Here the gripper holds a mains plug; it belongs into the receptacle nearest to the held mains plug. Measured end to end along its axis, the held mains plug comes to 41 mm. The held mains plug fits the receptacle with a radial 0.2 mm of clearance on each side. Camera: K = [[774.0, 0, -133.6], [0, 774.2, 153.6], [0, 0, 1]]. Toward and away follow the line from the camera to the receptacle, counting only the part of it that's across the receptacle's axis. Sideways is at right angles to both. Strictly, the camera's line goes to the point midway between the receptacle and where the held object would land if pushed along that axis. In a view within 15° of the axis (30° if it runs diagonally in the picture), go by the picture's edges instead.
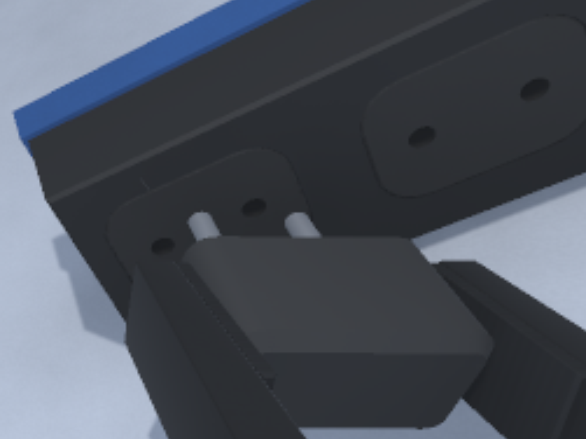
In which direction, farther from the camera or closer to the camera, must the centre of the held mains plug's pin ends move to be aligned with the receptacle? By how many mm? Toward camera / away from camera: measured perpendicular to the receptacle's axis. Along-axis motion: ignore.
0.1 mm farther
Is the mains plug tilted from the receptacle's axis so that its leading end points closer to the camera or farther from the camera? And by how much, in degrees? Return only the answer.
1 degree closer
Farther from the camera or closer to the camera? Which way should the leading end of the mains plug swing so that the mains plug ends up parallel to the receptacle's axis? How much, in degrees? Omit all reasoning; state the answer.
1 degree farther
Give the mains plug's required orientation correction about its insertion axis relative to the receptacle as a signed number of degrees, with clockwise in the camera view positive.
-33°
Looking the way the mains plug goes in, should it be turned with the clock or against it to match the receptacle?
Against it
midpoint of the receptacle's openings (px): (207, 227)
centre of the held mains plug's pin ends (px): (246, 218)
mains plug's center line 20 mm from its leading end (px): (290, 292)
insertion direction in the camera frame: [0.01, -0.57, 0.82]
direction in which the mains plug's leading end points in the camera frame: [0.01, -0.59, 0.81]
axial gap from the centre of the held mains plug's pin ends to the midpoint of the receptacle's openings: 2.3 mm
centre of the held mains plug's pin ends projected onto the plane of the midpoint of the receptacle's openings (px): (242, 211)
